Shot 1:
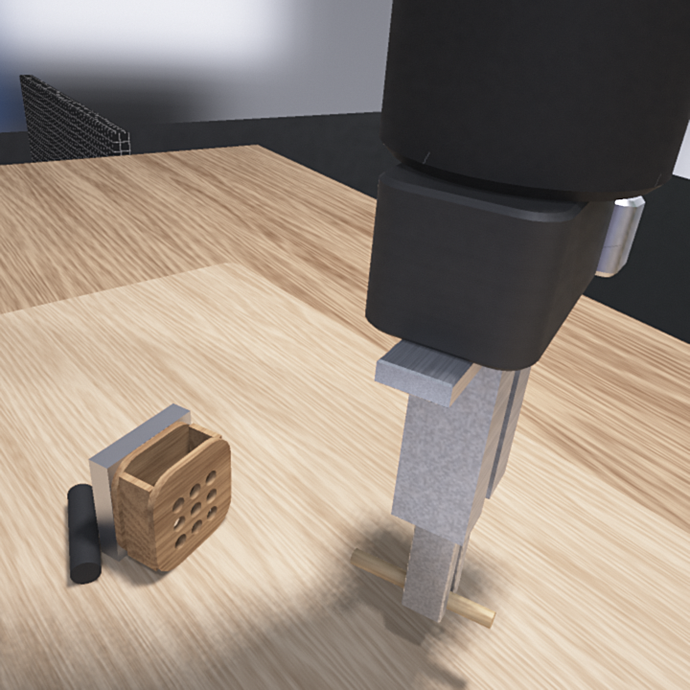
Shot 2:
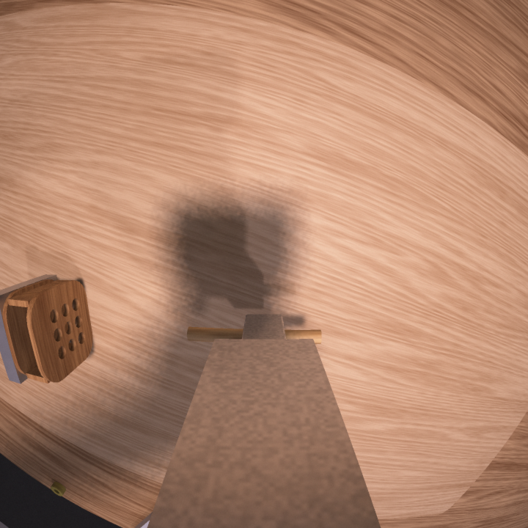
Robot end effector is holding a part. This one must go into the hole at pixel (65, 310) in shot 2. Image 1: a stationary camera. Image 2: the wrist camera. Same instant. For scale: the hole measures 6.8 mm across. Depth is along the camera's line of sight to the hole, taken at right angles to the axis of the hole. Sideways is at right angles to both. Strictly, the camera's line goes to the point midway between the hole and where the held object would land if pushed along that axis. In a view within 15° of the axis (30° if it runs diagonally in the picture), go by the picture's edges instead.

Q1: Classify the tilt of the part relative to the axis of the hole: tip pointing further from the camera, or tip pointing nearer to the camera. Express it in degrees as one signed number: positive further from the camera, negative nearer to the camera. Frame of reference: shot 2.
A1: 1
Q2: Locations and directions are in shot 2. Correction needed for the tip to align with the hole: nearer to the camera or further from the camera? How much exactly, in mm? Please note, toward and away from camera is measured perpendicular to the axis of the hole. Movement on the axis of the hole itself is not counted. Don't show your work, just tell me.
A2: further, 7 mm
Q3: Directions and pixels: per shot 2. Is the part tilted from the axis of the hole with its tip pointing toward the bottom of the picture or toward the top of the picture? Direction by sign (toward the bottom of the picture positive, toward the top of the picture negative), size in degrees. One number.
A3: -1
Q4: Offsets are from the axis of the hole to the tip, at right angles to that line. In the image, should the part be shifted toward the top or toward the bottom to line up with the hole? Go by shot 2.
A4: Toward the top
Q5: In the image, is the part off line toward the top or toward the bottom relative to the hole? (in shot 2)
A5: Toward the bottom
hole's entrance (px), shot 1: (211, 495)
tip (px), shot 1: (354, 555)
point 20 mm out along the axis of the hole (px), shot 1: (249, 514)
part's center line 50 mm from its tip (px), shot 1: (480, 614)
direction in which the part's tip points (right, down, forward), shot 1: [-0.87, -0.28, 0.40]
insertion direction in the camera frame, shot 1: [-0.87, -0.30, 0.39]
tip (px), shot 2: (188, 333)
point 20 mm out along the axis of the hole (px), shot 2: (95, 312)
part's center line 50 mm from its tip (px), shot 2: (309, 337)
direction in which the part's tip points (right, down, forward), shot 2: [-1.00, -0.01, 0.03]
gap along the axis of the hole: 71 mm
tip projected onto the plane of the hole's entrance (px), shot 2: (56, 322)
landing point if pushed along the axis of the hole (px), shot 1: (205, 484)
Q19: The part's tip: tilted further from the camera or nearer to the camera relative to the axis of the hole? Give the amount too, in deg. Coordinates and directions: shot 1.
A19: further, 1°
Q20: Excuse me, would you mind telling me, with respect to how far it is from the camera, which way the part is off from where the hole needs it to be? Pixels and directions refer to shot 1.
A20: Too near the camera
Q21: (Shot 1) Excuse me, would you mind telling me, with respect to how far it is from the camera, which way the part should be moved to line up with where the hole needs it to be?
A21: Farther from the camera
